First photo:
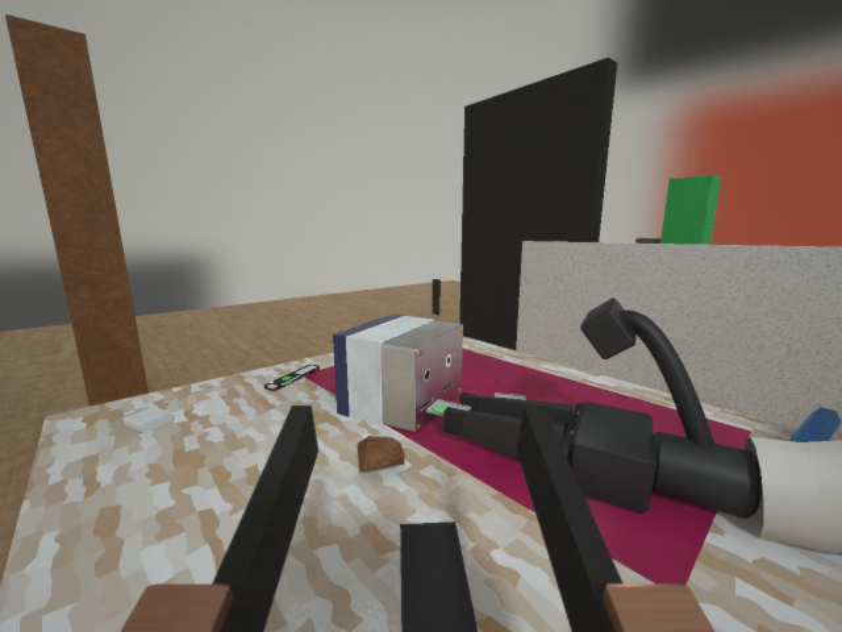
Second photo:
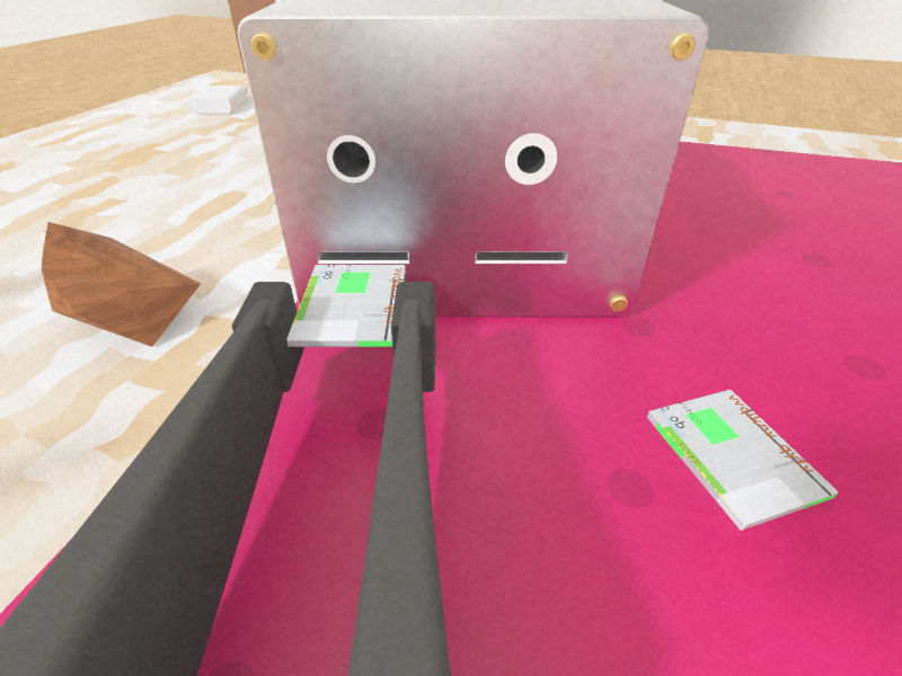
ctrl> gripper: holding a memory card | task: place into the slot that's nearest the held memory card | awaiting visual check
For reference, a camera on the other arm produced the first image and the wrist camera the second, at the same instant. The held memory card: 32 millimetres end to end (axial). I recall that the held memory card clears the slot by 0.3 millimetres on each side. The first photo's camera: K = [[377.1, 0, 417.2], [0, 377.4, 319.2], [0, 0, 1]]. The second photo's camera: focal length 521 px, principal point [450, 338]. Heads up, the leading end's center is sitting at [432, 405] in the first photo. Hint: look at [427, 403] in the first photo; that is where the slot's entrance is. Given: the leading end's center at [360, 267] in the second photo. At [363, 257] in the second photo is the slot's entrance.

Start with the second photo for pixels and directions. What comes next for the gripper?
It's lined up and straight, so guide it straight in.

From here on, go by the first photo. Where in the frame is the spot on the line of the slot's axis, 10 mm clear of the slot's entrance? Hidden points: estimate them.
[437, 406]

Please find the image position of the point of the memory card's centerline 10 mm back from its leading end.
[442, 407]

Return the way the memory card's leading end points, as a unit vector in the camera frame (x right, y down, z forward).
[-0.87, -0.11, 0.48]

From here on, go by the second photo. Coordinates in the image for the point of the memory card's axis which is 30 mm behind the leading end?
[342, 338]

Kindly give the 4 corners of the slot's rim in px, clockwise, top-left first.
[317, 252], [407, 252], [408, 261], [319, 261]

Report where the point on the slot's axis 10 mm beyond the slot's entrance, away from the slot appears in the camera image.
[358, 276]

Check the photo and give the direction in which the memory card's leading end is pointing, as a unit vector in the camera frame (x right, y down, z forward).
[0.00, -0.63, 0.78]

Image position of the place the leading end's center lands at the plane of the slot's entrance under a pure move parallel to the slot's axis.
[363, 258]

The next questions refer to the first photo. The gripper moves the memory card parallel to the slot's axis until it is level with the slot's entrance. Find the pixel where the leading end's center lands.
[427, 404]
